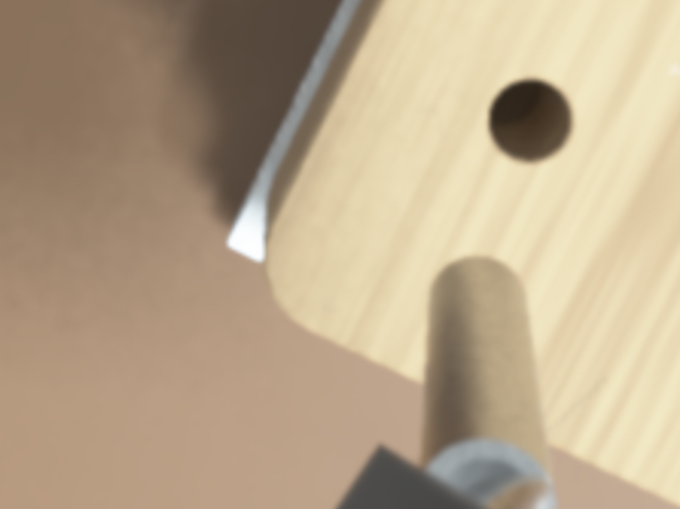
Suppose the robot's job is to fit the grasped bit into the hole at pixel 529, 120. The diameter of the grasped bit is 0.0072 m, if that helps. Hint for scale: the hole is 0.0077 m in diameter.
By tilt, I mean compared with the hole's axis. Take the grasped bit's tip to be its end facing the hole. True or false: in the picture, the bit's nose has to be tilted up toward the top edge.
False
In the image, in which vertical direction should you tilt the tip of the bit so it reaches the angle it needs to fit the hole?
Down
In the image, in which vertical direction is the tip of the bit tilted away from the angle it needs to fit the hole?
Up
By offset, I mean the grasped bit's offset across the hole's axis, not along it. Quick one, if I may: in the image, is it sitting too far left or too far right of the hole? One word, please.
left
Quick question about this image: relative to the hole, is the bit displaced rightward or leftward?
It's displaced leftward.
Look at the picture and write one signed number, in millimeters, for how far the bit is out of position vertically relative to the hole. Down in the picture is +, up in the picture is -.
+7.9 mm
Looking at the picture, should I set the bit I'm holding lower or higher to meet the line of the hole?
higher
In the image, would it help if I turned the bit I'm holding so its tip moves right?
No
